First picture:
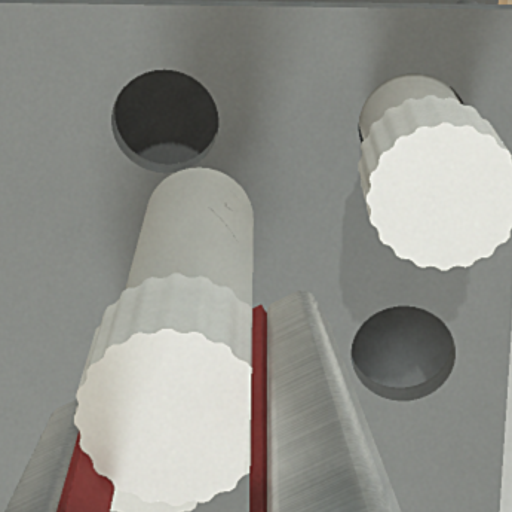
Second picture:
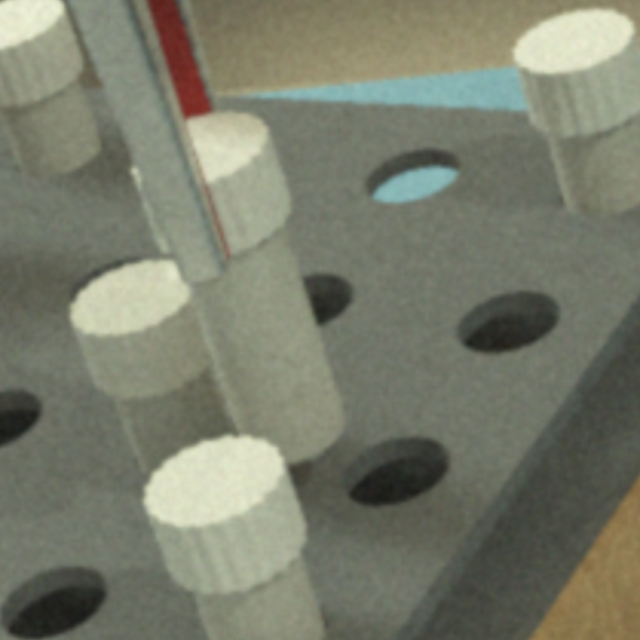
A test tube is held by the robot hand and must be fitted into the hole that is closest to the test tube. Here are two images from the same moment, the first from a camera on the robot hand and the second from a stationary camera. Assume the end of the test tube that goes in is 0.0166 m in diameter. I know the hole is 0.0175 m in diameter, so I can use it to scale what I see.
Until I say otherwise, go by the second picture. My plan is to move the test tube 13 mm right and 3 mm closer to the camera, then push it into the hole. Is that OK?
Yes. It's already straight, so go ahead.
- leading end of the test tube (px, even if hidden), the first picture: (200, 216)
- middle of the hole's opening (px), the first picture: (165, 121)
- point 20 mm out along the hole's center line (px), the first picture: (152, 166)
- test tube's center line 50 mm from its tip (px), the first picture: (173, 404)
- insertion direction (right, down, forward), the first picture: [0.04, -0.20, 0.98]
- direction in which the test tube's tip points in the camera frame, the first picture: [0.04, -0.20, 0.98]
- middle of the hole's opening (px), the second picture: (395, 470)
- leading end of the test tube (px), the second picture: (295, 436)
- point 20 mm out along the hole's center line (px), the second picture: (363, 367)
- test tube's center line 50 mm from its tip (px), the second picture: (204, 164)
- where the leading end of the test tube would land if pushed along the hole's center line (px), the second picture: (312, 487)
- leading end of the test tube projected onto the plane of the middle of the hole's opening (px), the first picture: (203, 191)
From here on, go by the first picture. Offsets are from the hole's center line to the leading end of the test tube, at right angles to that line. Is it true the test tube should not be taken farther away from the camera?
Yes
